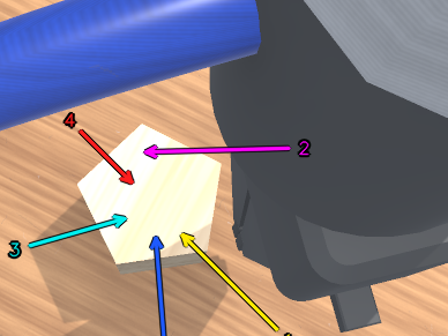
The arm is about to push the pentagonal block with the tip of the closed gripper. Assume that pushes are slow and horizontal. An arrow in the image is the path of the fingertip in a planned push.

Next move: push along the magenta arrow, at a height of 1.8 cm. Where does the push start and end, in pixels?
From (288, 148) to (146, 152)

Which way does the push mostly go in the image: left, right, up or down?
left

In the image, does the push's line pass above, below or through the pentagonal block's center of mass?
Above it

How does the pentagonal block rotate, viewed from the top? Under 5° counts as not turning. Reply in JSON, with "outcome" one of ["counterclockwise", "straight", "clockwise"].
{"outcome": "counterclockwise"}
